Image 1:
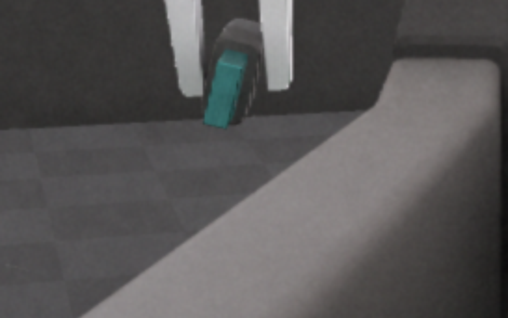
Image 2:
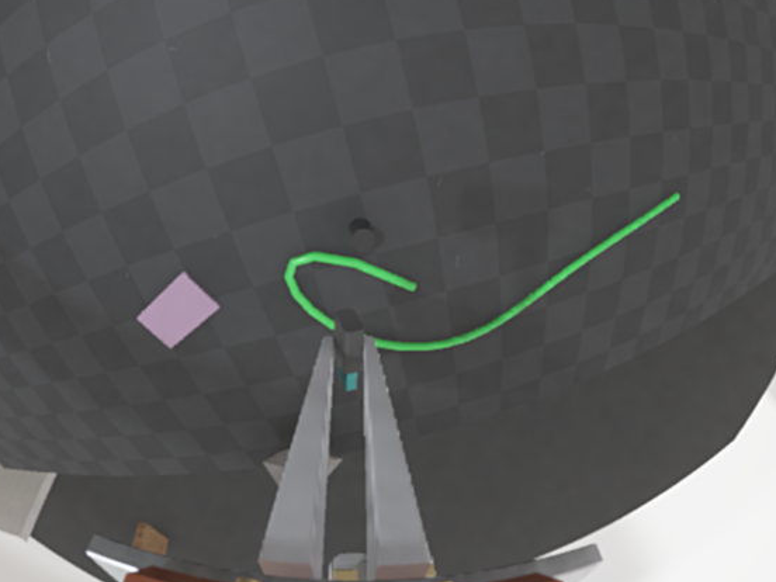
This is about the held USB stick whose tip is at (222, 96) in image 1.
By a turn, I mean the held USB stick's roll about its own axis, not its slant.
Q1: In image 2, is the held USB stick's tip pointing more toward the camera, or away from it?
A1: Away
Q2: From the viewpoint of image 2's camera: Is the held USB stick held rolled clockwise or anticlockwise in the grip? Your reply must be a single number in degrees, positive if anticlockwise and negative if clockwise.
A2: 19
